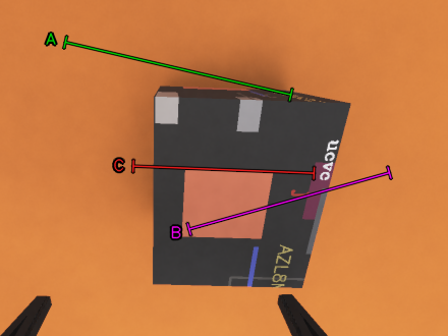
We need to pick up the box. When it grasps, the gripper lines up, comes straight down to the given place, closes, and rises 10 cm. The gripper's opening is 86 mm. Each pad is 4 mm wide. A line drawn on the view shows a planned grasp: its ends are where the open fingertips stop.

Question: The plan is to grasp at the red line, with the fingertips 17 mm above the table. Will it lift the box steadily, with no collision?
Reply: Yes
